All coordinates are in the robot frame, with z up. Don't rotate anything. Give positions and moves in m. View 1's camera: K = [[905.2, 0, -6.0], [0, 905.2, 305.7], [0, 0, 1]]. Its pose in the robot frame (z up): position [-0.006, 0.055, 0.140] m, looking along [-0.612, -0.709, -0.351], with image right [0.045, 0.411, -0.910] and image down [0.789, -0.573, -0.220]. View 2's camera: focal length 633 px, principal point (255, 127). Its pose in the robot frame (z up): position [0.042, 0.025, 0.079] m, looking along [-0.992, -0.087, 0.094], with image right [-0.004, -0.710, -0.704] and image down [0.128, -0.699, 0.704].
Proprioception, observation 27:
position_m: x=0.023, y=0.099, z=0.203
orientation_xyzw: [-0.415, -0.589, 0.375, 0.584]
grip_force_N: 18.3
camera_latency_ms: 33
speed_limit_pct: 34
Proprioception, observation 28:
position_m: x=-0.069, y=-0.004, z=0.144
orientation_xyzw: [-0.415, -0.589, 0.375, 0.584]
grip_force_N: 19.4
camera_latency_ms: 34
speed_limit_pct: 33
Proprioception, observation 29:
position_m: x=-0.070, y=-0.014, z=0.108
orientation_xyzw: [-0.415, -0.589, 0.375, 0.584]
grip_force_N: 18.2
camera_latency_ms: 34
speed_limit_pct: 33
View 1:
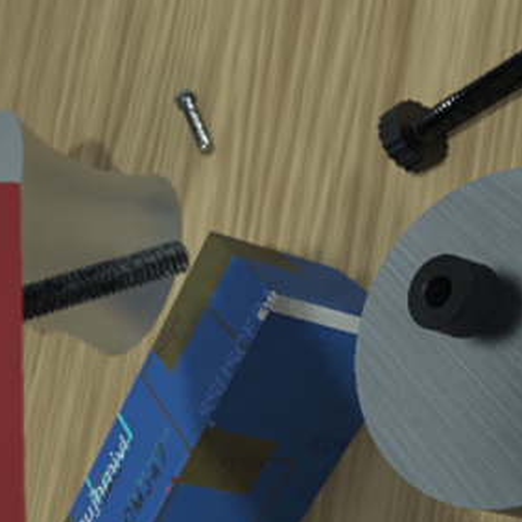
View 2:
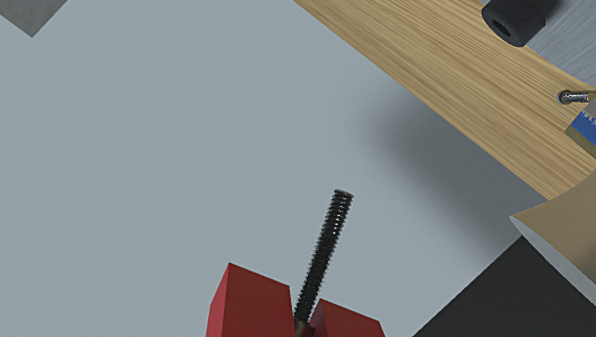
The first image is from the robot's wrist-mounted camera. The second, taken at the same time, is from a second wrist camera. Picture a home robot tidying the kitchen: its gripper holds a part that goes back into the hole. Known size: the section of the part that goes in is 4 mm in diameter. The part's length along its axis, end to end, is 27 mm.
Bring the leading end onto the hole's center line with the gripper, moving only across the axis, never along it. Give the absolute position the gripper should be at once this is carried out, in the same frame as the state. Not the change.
x=-0.077, y=-0.014, z=0.108
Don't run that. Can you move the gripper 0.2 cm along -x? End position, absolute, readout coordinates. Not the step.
x=-0.072, y=-0.014, z=0.108
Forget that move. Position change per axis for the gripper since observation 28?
x=-0.001, y=-0.010, z=-0.036
